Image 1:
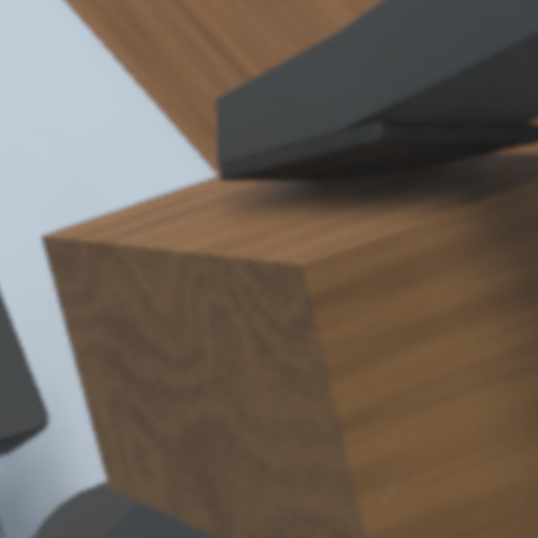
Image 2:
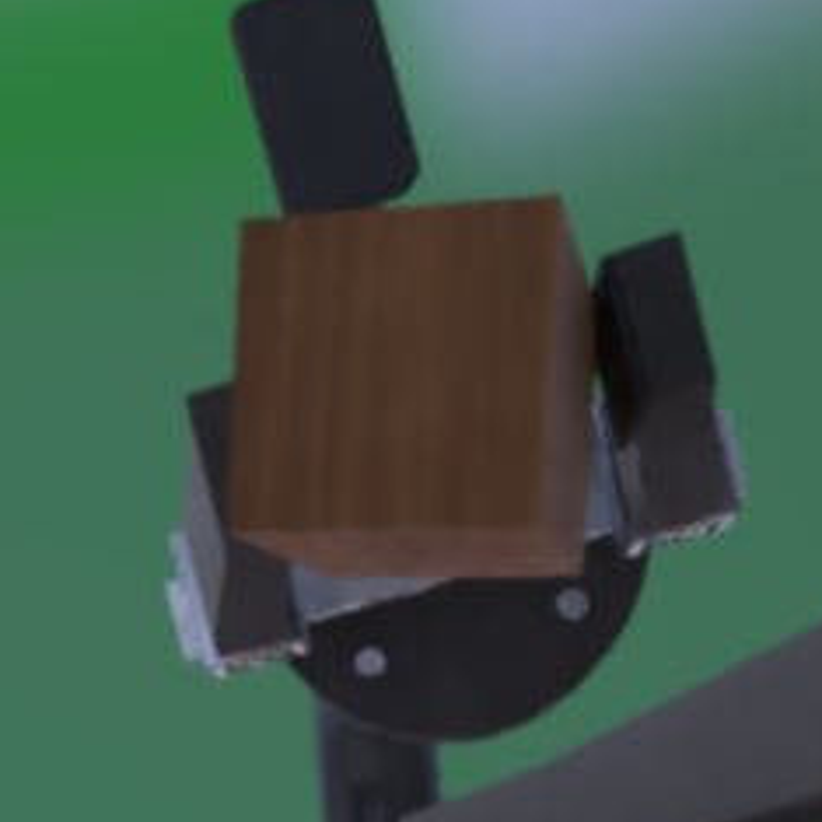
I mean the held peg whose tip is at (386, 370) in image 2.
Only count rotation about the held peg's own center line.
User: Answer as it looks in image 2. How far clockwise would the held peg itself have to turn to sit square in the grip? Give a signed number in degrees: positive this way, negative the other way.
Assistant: -17

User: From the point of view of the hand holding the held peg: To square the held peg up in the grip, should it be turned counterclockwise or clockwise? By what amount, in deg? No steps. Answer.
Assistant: 17° clockwise

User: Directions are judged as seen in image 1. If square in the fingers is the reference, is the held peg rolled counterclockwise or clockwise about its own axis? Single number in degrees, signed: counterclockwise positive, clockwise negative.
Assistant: 17

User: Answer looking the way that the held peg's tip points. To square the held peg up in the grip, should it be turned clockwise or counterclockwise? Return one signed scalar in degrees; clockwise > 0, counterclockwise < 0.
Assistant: 17
